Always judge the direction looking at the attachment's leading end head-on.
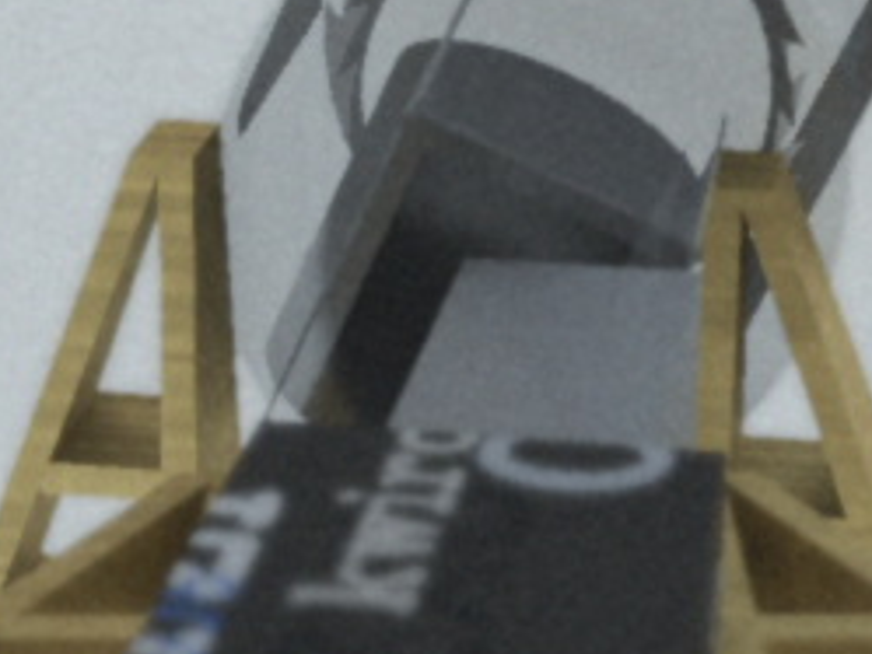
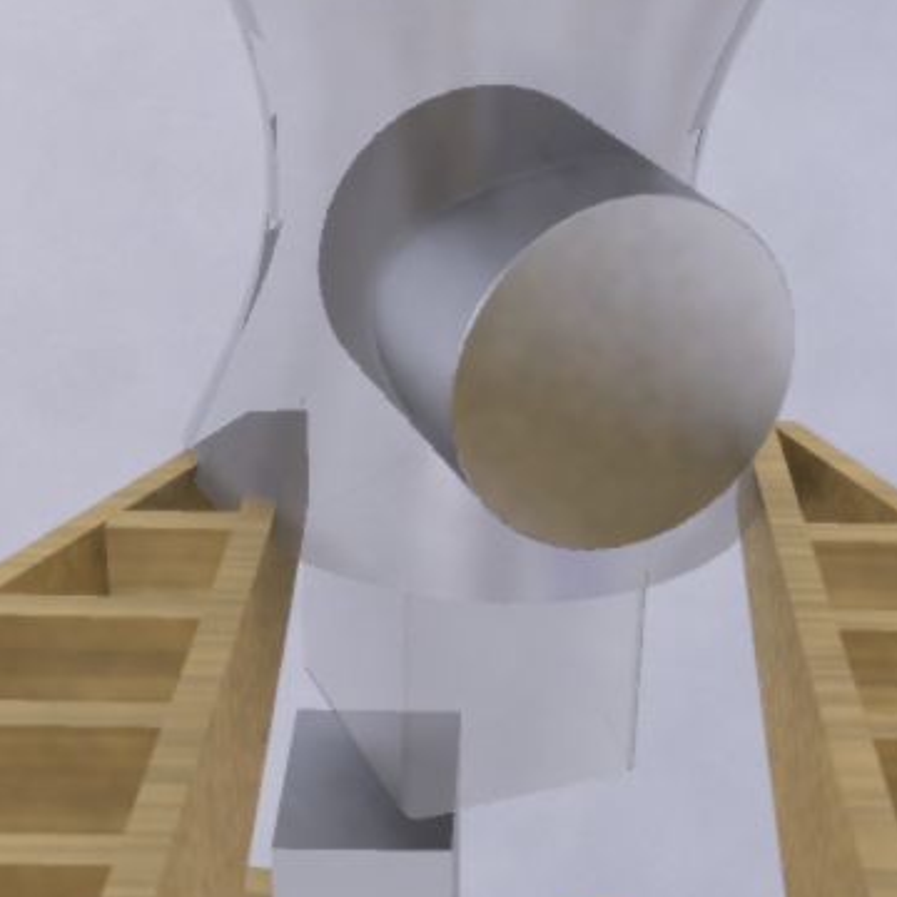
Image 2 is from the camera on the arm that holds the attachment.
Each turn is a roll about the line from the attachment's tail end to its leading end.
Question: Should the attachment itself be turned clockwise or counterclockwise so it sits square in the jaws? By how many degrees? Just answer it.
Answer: counterclockwise, 24°

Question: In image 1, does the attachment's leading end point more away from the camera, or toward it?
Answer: toward

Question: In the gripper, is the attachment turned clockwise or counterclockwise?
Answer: clockwise
